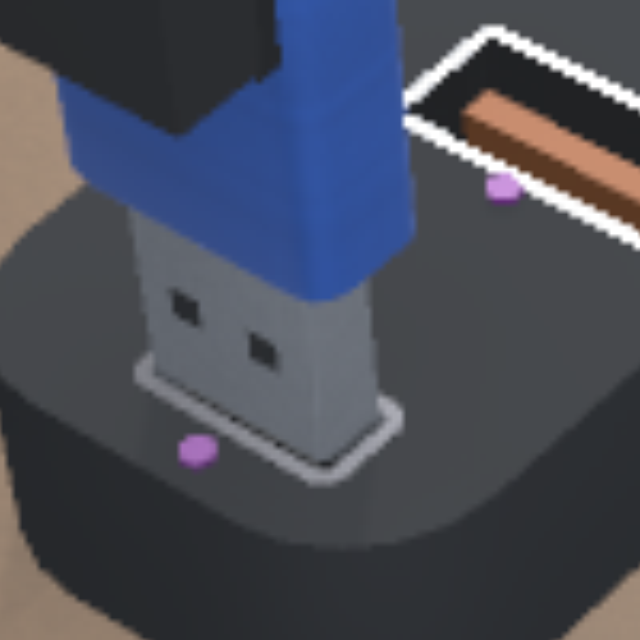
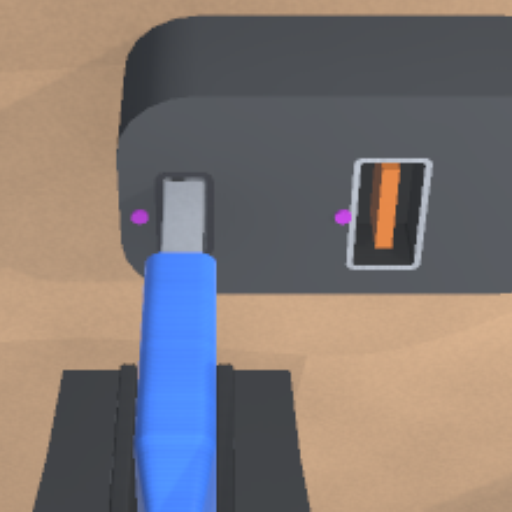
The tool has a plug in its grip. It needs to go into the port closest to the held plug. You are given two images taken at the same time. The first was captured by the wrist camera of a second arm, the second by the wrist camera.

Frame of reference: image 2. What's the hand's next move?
It's lined up and straight, so push it straight in.

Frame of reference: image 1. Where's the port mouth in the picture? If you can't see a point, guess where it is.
[268, 395]

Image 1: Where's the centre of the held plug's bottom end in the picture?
[266, 392]

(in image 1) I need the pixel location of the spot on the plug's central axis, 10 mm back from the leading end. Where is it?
[245, 234]

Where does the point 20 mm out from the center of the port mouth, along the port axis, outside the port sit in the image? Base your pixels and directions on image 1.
[224, 65]

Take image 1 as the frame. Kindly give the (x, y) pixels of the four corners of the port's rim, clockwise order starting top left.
[146, 372], [211, 317], [391, 418], [325, 475]

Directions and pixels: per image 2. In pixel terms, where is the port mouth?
[184, 215]

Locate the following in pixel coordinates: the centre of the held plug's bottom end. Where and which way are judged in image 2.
[184, 216]

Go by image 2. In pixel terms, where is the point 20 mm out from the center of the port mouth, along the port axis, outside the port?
[180, 370]

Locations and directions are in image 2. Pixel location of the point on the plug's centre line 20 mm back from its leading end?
[179, 371]

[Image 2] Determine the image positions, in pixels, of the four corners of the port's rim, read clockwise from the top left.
[162, 177], [205, 177], [206, 251], [164, 251]

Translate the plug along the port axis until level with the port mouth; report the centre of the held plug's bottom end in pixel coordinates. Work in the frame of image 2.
[184, 215]

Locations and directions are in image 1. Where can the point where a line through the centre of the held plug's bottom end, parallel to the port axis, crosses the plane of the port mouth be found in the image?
[266, 395]
